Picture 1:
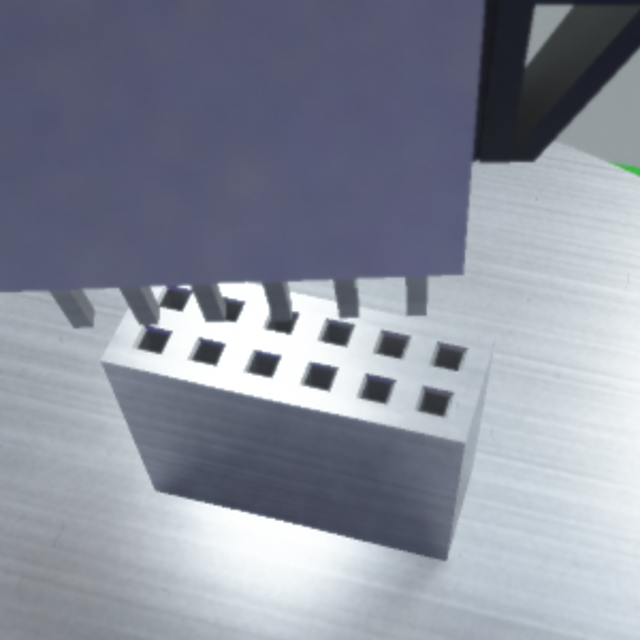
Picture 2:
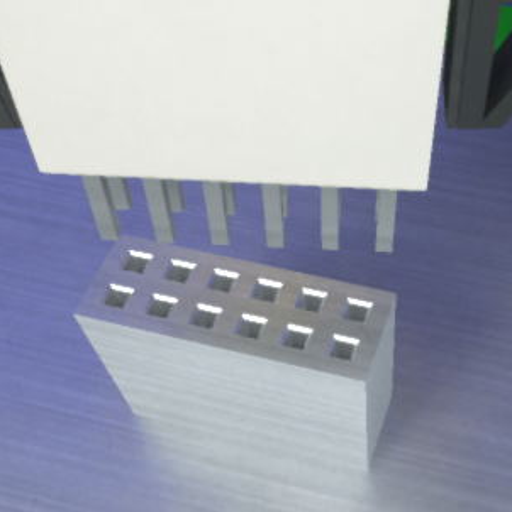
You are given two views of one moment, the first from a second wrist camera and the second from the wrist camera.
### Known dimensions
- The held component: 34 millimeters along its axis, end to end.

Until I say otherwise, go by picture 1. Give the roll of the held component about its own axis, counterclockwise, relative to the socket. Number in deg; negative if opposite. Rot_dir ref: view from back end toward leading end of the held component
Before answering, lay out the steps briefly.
Across its leading end, its midline runs from (77, 290) to (426, 277)
Matched to the socket, that would run from (87, 249) to (420, 319)
So it's rolled about 16° counterclockwise
=> 16

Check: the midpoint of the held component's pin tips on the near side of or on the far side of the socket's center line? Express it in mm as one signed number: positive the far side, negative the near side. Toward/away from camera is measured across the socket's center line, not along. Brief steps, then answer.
Picture 1: leading end at (249, 283), socket at (299, 348)
Picture 2: leading end at (251, 225), socket at (235, 303)
Let g be the gap along the axis, d the offset away from picture 1's camera, and s the offset to the right in picture 1
s ≈ -3.3 mm
In picture 1 it looks 4.9 mm out along the axis: 0.69 g + 0.72 d + 0.02 s = 4.9
In picture 2 it looks 6.6 mm out along the axis: 0.68 g - 0.73 d + 0.1 s = 6.6
Solving: g = 8.7 mm, d = -1.4 mm
=> -1.4

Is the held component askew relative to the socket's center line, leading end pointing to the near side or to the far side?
Far side

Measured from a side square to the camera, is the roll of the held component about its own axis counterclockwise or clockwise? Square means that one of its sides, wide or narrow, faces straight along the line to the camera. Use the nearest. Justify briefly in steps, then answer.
Across its leading end, its midline runs from (77, 290) to (426, 277)
Square to the camera, that would run from (80, 334) to (418, 233)
So it's rolled about 16° clockwise
=> Clockwise
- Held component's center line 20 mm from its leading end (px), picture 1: (175, 40)
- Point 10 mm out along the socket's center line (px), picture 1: (289, 252)
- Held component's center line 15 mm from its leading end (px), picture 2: (232, 48)
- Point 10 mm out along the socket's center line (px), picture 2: (215, 229)
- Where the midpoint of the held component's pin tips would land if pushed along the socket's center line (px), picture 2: (265, 290)
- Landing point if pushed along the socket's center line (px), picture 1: (263, 364)
